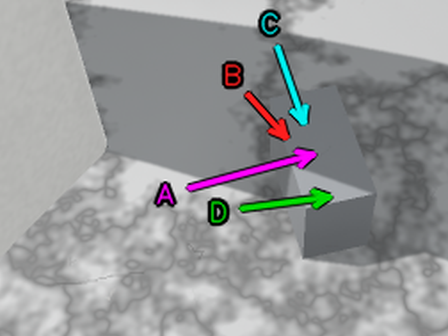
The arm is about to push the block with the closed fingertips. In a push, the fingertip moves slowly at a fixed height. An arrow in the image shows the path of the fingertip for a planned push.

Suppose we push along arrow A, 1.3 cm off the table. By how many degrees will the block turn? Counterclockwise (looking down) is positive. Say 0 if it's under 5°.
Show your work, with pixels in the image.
The push goes from (189, 187) to (312, 154).
In the image, it goes mostly right.
The center of mass is at (319, 172). Projected to the push's height, it's at (318, 176).
The push's line passes above the center of mass.
Pushing right, above the center of mass, turns it clockwise.
Answer: -46
